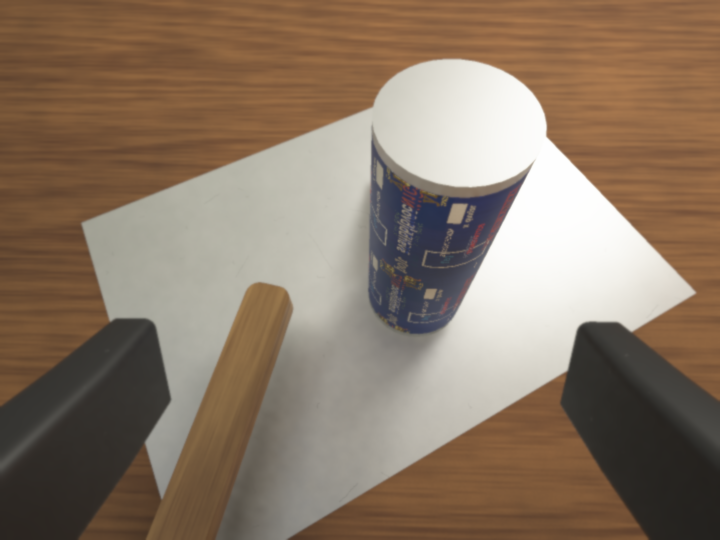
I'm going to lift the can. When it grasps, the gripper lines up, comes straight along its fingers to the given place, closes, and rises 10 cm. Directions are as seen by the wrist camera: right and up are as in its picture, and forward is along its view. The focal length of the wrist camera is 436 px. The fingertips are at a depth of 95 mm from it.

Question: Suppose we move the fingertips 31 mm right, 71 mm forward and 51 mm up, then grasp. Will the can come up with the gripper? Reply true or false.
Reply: true
